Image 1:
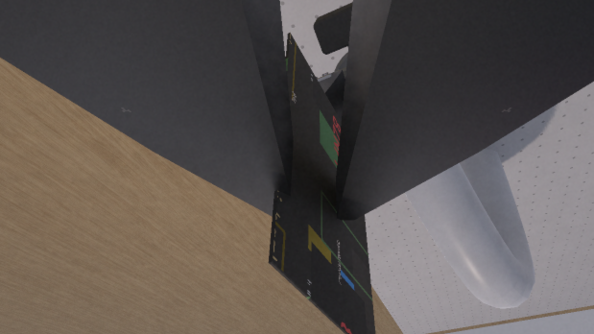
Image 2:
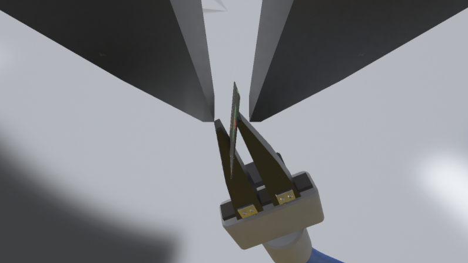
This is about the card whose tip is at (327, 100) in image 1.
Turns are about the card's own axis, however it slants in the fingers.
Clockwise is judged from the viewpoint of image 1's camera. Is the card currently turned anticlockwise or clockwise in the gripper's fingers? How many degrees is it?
Anticlockwise, 27.5°
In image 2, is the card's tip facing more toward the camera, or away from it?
Toward
